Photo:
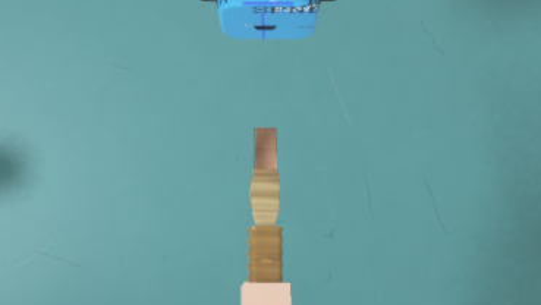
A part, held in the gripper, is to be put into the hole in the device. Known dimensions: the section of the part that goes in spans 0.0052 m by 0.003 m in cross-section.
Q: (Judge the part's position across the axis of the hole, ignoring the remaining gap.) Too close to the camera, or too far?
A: Too far.
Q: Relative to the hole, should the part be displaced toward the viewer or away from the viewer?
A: Toward the viewer
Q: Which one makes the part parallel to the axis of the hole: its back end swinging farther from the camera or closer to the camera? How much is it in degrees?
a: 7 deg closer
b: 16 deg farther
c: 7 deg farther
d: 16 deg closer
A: c
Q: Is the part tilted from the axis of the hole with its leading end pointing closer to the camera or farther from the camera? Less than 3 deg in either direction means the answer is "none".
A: farther
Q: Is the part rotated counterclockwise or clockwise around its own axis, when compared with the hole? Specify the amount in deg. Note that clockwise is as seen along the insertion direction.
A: Hard to tell from this view: somewhere between 16 deg clockwise and 15 deg counterclockwise. A closer look or another angle would help.
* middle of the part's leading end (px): [264, 129]
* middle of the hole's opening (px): [265, 27]
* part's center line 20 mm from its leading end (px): [265, 215]
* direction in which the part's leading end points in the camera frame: [0.00, -0.95, 0.31]
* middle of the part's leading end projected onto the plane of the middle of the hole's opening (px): [265, 31]
